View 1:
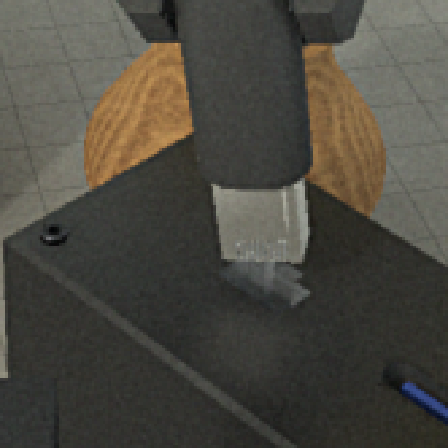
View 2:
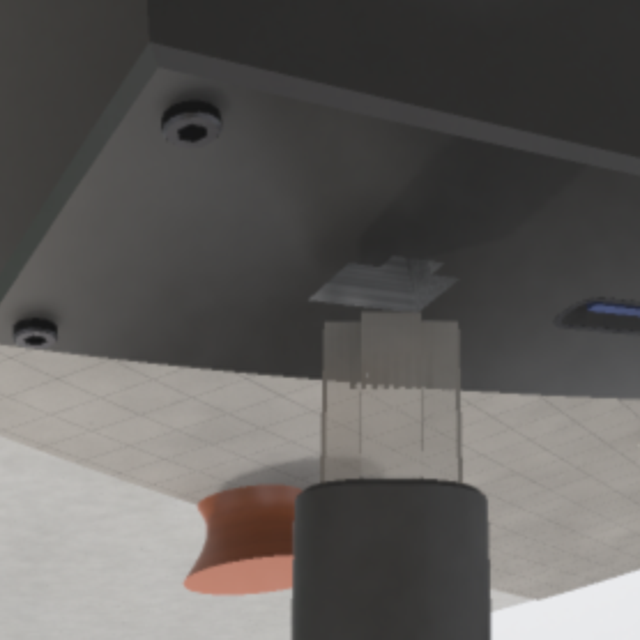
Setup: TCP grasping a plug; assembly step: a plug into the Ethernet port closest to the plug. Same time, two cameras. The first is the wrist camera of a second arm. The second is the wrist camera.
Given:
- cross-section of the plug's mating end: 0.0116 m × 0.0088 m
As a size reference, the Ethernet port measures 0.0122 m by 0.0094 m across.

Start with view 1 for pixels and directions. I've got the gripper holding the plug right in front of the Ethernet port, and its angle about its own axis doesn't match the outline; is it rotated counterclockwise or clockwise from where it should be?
It's rotated 33° counterclockwise from where it should be.
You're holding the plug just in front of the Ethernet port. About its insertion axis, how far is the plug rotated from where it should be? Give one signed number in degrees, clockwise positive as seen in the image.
-33°
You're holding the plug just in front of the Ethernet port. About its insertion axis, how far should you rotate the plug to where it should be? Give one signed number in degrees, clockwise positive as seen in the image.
+33°
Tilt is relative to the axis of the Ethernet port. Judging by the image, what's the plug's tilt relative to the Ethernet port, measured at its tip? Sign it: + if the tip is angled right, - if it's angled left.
10°
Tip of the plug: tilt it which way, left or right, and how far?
10° to the left
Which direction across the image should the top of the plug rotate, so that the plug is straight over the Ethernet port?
Right
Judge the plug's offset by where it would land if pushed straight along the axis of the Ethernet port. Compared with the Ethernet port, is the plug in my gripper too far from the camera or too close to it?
It's too far from the camera.
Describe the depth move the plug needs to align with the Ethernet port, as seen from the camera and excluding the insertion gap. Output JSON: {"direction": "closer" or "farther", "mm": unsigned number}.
{"direction": "closer", "mm": 1.8}
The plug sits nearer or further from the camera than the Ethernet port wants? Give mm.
Further, 1.8 mm.
